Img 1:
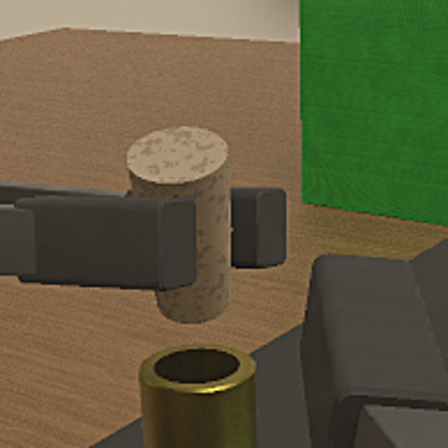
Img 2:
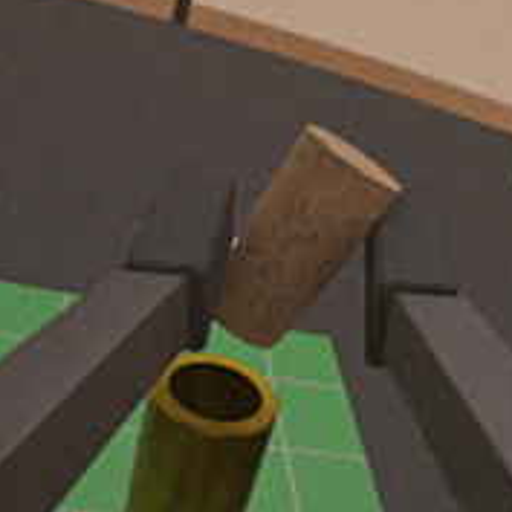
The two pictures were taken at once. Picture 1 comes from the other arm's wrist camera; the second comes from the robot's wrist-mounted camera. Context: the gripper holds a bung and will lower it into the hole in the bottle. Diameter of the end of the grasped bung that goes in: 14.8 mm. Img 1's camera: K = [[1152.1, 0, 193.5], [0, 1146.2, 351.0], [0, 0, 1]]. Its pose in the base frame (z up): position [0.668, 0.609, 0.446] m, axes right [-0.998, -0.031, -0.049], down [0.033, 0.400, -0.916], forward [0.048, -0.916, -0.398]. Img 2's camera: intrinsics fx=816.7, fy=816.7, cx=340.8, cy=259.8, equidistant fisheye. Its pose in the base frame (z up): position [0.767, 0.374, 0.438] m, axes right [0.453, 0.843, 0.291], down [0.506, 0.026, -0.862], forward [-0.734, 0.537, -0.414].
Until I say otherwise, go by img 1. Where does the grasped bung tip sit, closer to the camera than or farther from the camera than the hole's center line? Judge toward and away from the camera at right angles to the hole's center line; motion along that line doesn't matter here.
closer

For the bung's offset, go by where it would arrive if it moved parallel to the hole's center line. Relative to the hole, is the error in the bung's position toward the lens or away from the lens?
Toward the lens

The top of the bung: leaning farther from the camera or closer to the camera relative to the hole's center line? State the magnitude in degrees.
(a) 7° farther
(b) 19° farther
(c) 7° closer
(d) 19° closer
d

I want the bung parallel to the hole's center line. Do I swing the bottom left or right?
left
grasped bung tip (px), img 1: (193, 300)
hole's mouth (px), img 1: (196, 365)
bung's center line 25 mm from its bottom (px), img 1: (179, 178)
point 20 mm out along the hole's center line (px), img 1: (191, 258)
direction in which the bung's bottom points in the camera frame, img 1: [0.09, 0.73, 0.67]
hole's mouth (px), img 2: (215, 390)
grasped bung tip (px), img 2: (240, 321)
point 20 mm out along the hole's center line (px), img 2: (246, 280)
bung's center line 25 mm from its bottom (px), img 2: (336, 183)
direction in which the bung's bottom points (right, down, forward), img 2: [-0.56, 0.79, 0.24]
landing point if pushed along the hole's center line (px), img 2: (221, 389)
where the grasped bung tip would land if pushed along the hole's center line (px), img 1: (197, 368)
